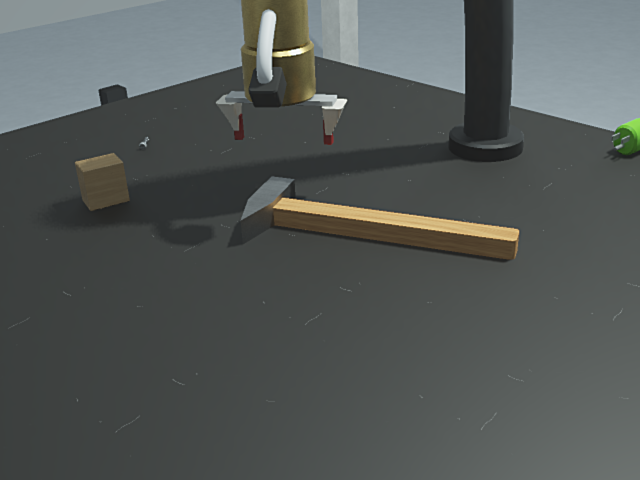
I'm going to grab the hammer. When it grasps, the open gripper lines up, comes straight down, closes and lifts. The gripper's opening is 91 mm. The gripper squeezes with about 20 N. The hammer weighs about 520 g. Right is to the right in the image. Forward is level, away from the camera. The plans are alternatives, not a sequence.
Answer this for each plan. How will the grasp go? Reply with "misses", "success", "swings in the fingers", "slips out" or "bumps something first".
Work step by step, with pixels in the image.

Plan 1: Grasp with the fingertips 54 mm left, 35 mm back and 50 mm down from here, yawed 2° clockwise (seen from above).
Open fingertips: [195, 195] and [274, 202]
Their height above the table: 9 mm
Way in: a finger hits the hammer at [276, 186].
Answer: bumps something first

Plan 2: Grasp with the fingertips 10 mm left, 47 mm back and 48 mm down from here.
Open fingertips: [233, 197] and [316, 203]
Their height above the table: 11 mm
Way in: clear.
The fingers overlap it by 16 mm from their tips.
Width at the pads: 27 mm
Once gripped, the pads press on it about 5° from head-on.
Weight: about 520 g
Center of mass: [283, 208], 24 mm horizontally from the middle of where it's gripped
The pads can hold that.
Answer: success

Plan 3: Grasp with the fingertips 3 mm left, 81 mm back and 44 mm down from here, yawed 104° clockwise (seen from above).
Open fingertips: [256, 230] and [300, 193]
Their height above the table: 15 mm
Way in: clear.
The fingers overlap it by 5 mm from their tips.
Width at the pads: 24 mm
Once gripped, the pads press on it head-on.
Weight: about 520 g
Center of mass: [283, 208], 3 mm horizontally from the middle of where it's gripped
The pads can hold that.
Answer: success

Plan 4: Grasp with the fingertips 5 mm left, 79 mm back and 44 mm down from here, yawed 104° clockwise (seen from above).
Open fingertips: [255, 230] and [299, 192]
Their height above the table: 15 mm
Way in: clear.
The fingers overlap it by 10 mm from their tips.
Width at the pads: 23 mm
Once gripped, the pads press on it head-on.
Weight: about 520 g
Center of mass: [283, 208], 4 mm horizontally from the middle of where it's gripped
The pads can hold that.
Answer: success

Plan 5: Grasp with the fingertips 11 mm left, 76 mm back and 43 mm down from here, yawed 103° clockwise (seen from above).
Open fingertips: [248, 227] and [293, 190]
Their height above the table: 16 mm
Way in: a finger hits the hammer at [289, 181].
Answer: bumps something first
